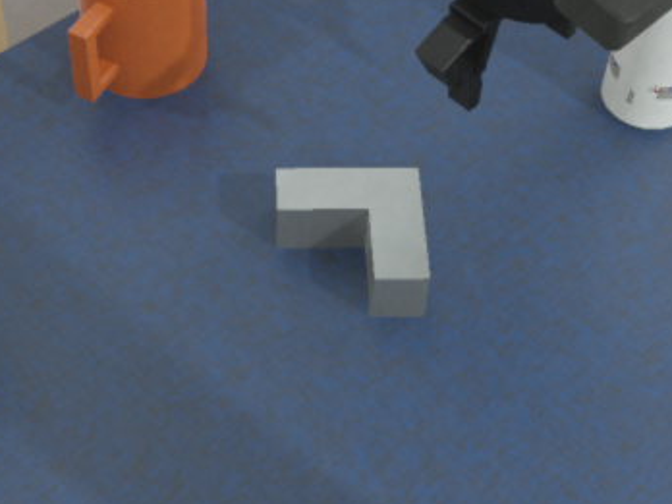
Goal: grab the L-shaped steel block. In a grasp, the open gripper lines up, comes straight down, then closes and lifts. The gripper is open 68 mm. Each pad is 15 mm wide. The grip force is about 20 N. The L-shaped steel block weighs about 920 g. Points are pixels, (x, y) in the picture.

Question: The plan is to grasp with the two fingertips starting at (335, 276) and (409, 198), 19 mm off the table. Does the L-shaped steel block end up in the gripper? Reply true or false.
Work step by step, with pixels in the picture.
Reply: Way in: a finger hits the L-shaped steel block at (401, 173).
Answer: false
